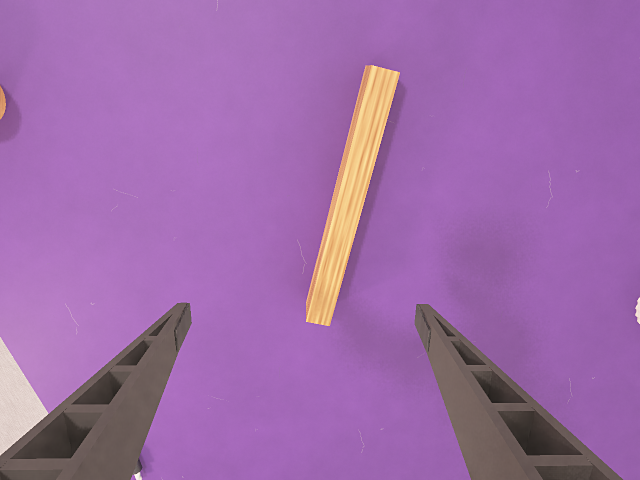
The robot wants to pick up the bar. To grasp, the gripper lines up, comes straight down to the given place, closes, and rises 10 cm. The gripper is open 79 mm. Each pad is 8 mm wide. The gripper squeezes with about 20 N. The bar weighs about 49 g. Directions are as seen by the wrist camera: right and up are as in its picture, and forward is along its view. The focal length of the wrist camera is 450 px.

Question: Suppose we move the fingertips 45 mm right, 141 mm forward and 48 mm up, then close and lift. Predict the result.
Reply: It's held firmly, and lifts cleanly.

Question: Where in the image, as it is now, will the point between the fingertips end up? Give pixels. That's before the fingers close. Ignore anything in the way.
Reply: (378, 206)

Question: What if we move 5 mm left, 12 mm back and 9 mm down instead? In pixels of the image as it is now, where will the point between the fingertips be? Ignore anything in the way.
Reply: (287, 348)

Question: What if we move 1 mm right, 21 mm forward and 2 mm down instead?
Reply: (309, 310)
